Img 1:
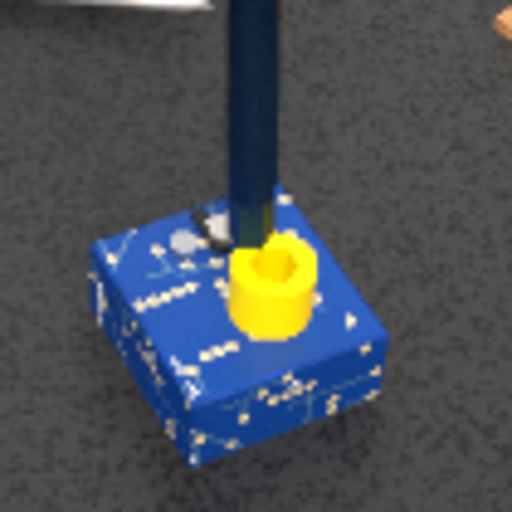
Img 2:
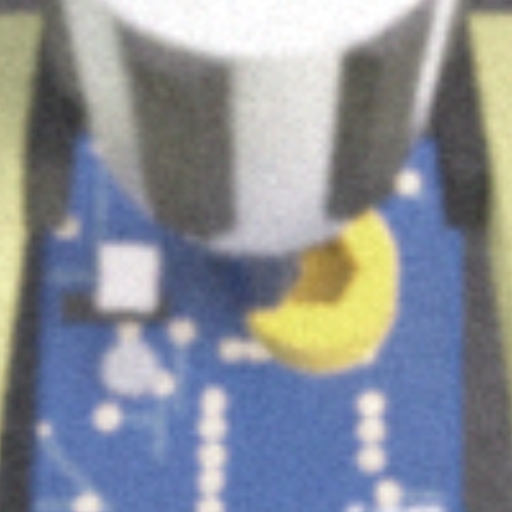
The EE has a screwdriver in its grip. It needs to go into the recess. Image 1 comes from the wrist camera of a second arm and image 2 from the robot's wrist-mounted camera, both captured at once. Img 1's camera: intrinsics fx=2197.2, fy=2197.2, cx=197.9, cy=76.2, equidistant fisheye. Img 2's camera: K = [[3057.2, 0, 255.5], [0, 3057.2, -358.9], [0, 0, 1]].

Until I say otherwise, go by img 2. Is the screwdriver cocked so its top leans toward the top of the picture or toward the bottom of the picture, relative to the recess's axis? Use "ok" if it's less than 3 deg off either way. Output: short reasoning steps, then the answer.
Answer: Leading end at [256, 277]
50 mm back along its center line: [256, 140]
If it were straight, that would be at [224, 74]
The difference has a component of 65.7 px toward the bottom of the picture
At about 15.95 px/mm, that's 65.7 / 15.95 = 4.1 mm
Its top leans asin(4.1 / 50) = 5° that way, so its leading end points toward the top of the picture
Answer: down
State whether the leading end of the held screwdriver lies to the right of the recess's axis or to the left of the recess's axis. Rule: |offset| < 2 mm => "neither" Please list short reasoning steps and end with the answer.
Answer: Leading end at [256, 277], recess at [316, 267]
Gap along the axis ≈ 2.6 mm
Pushed straight in, it lands at [257, 286]
Its miss has a component of 58.7 px left
Scale that way ≈ 13.08 px/mm
Offset = 58.7 / 13.08 = 4.5 mm
Answer: left
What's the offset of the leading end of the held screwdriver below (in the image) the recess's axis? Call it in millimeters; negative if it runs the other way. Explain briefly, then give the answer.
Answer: Leading end at [256, 277], recess at [316, 267]
Gap along the axis ≈ 2.6 mm
Pushed straight in, it lands at [257, 286]
Its miss has a component of 18.4 px toward the bottom of the picture
Scale that way ≈ 12.96 px/mm
Offset = 18.4 / 12.96 = 1.4 mm
Answer: +1.4
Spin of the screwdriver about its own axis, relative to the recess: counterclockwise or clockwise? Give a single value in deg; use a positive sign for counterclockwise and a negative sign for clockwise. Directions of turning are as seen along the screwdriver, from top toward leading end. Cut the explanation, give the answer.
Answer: +1
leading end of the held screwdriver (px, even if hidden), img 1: [250, 234]
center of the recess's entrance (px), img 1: [274, 264]
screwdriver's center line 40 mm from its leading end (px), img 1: [254, 38]
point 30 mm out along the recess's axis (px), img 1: [291, 111]
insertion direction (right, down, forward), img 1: [-0.05, 0.72, 0.69]
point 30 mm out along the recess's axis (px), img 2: [306, 155]
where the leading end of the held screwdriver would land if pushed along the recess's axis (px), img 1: [249, 246]
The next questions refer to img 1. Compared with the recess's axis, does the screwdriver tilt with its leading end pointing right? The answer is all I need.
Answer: yes
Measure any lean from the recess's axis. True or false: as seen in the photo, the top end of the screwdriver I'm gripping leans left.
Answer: True
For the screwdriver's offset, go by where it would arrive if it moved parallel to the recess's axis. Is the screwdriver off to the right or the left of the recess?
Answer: It's off to the left.
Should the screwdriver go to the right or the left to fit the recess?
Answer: It should go to the right.
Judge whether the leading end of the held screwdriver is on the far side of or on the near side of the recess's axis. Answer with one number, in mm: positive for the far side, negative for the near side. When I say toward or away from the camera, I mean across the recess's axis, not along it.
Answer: +2.9
